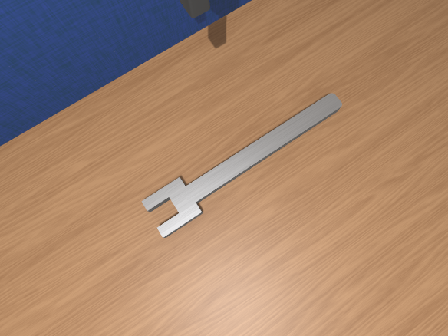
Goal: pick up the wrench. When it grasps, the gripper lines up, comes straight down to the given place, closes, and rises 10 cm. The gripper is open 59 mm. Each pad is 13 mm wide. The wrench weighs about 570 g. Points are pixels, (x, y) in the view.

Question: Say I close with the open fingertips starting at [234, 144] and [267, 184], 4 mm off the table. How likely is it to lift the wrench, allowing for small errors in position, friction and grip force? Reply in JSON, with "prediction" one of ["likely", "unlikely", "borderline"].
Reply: {"prediction": "likely"}
